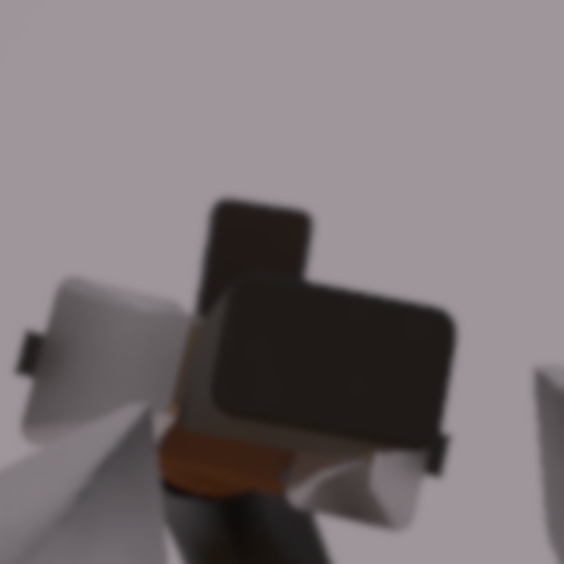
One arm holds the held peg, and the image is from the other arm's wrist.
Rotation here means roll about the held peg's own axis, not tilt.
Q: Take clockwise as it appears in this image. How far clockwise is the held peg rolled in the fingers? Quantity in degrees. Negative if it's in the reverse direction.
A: -3
